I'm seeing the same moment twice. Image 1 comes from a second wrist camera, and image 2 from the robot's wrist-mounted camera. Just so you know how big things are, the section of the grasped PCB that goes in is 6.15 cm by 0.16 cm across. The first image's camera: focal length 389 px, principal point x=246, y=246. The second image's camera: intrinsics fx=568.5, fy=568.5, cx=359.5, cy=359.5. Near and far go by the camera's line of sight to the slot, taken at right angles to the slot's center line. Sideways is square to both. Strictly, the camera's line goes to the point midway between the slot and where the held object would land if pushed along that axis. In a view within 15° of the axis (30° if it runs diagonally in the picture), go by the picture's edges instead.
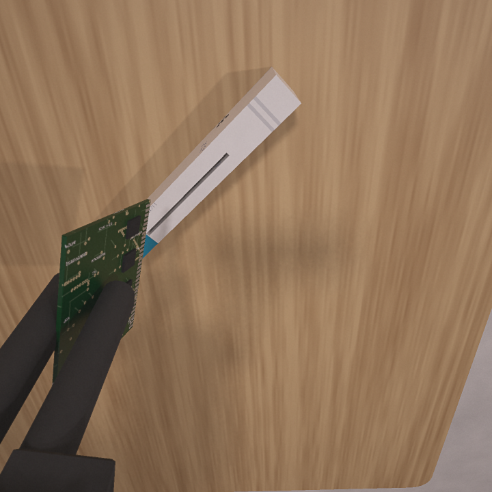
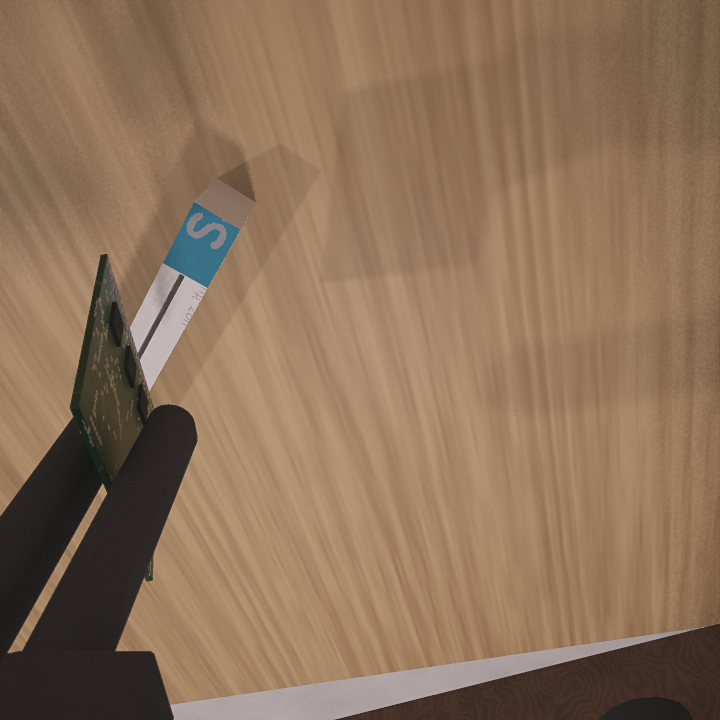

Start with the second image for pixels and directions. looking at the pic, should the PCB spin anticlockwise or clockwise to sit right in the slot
clockwise
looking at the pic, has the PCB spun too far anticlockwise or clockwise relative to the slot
anticlockwise
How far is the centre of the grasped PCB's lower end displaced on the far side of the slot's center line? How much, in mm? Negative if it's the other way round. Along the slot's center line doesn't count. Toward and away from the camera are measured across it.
-22.7
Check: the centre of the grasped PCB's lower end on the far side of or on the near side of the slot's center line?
near side
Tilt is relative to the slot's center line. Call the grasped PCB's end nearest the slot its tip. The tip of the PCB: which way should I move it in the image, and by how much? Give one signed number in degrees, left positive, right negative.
-17.0°
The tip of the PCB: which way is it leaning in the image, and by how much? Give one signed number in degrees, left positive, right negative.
17.0°
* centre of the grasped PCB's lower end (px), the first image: x=139, y=266
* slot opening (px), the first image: x=185, y=196
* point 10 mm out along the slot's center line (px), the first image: x=182, y=204
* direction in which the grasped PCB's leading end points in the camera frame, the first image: [0.19, -0.30, 0.94]
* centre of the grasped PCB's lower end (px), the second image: x=133, y=348
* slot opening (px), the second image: x=146, y=341
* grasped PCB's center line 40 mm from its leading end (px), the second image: x=123, y=454
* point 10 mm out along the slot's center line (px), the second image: x=137, y=355
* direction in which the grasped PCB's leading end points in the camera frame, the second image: [-0.23, -0.64, 0.74]
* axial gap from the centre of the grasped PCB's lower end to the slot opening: 39.1 mm
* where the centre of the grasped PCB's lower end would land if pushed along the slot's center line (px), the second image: x=172, y=293
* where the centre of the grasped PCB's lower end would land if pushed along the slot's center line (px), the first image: x=157, y=225
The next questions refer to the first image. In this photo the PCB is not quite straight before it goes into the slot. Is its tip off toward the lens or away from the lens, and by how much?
Away from the lens, 7.2°
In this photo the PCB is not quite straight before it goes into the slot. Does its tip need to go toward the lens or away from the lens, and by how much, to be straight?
Toward the lens, 7.2°
